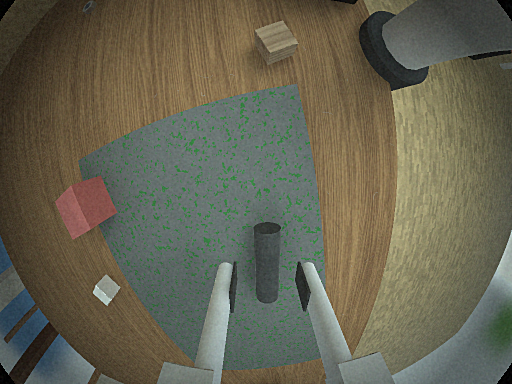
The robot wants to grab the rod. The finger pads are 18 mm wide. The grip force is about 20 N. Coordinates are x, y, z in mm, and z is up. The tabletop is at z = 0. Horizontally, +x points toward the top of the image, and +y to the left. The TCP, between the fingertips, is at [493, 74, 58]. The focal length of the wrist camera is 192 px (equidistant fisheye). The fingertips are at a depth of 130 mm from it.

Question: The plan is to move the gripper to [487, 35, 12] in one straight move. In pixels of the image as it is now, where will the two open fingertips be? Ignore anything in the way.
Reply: [281, 245] and [324, 244]

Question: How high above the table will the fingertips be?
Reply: 12 mm

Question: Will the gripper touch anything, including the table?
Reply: Yes.
